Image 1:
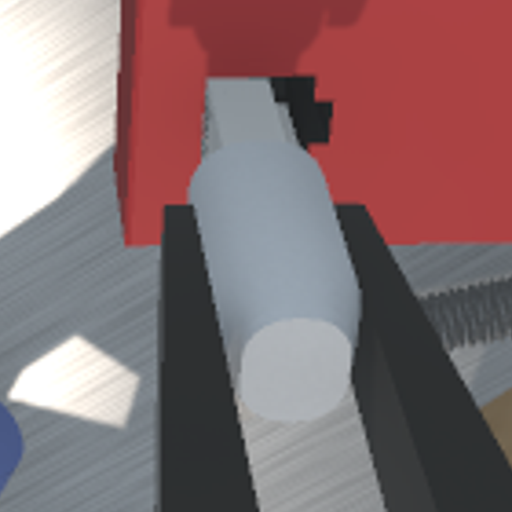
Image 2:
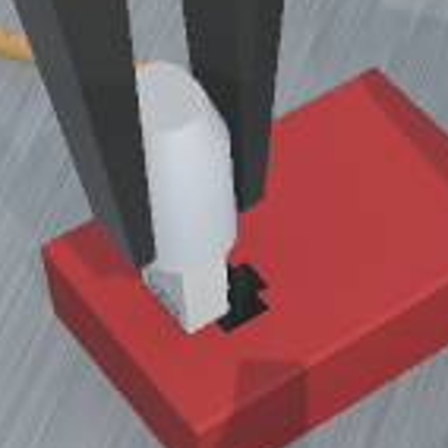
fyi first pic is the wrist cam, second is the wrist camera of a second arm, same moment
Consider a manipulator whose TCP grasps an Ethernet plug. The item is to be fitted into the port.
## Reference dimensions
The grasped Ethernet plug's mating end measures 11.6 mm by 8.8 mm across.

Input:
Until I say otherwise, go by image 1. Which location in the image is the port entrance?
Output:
(278, 123)
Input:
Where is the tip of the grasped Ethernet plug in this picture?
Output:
(233, 121)
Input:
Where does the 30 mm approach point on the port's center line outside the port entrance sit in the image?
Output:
(329, 301)
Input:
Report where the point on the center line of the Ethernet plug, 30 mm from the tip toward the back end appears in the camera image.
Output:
(278, 301)
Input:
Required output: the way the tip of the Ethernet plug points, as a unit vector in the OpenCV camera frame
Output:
[-0.01, -0.47, 0.88]
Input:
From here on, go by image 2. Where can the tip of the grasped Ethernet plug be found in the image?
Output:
(185, 297)
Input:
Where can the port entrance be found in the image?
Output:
(223, 293)
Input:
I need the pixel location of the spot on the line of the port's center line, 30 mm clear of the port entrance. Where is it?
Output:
(208, 146)
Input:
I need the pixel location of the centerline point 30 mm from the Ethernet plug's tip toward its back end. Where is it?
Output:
(167, 150)
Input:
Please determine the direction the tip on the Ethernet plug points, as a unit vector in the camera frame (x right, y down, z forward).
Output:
[0.00, 0.61, 0.79]
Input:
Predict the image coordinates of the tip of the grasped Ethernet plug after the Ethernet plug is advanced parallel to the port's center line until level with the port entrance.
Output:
(186, 304)
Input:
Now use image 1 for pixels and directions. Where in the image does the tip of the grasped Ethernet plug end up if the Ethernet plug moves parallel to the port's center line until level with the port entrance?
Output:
(231, 113)
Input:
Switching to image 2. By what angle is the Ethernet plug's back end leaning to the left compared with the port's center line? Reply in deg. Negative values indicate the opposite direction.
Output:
0
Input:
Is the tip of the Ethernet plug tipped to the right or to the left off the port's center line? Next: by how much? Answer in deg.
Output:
0°
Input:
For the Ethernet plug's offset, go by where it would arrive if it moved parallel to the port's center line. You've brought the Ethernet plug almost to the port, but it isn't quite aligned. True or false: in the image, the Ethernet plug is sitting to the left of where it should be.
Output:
True
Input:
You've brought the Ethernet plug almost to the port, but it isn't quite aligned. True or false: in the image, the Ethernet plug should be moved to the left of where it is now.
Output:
False
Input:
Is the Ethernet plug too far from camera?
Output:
No
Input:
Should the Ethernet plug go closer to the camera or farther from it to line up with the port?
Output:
Farther
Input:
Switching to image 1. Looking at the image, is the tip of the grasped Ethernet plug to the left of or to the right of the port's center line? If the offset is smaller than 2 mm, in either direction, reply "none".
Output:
left
